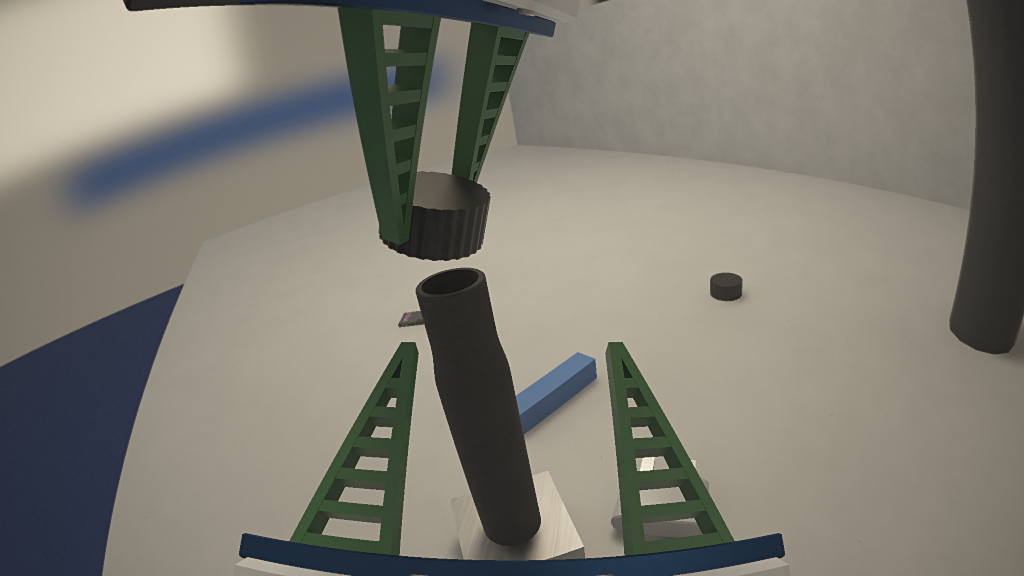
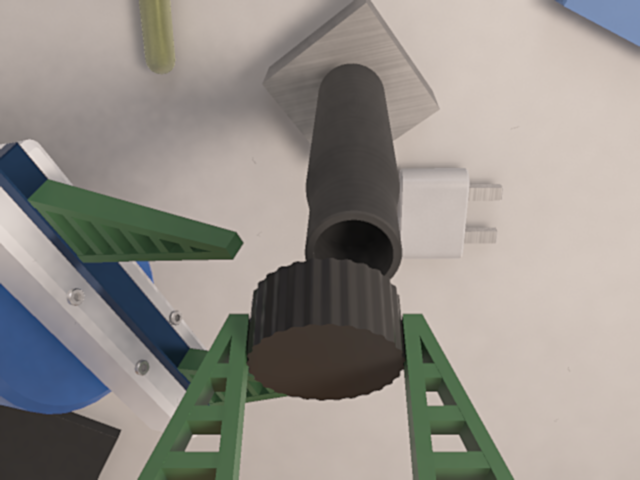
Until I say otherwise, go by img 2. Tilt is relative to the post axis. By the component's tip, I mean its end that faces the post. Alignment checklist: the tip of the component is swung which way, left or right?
left

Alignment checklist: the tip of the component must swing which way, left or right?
right

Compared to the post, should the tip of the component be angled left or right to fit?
Right.

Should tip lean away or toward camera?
away

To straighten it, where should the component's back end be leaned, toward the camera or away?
It should be leaned toward the camera.

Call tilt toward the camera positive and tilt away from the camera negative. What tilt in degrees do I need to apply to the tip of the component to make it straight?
-20°

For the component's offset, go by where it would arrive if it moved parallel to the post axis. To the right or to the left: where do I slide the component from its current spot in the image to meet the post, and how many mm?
To the right, 5.6 mm

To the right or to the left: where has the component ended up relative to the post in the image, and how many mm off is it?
To the left, 5.6 mm

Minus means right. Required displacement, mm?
-5.6 mm

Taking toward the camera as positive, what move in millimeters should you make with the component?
1.2 mm
